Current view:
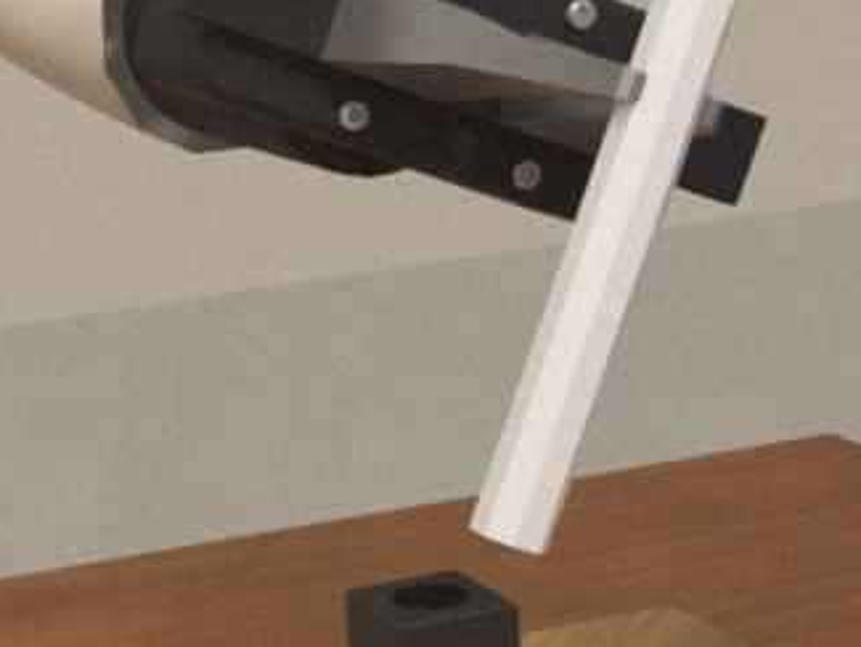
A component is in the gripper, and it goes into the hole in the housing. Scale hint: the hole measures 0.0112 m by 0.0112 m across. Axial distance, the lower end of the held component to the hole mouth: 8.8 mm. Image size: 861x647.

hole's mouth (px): (429, 596)
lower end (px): (507, 540)
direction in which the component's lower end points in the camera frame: [-0.31, 0.95, 0.08]
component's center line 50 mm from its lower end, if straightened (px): (492, 204)
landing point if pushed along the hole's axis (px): (509, 597)
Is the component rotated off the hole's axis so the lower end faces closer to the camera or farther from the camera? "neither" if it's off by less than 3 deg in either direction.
closer
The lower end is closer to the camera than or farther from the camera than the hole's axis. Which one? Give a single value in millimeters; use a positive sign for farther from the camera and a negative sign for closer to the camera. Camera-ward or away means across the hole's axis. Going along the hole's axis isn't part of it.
-1
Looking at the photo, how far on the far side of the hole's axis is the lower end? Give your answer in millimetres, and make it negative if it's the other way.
-1
